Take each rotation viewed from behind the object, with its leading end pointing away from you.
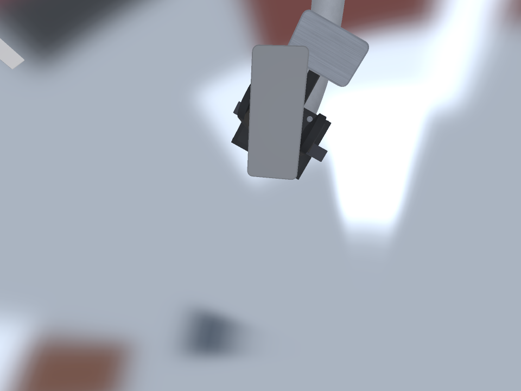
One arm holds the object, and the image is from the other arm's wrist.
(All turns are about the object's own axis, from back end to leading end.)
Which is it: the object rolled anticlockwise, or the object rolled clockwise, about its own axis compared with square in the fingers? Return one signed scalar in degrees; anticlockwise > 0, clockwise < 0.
-25
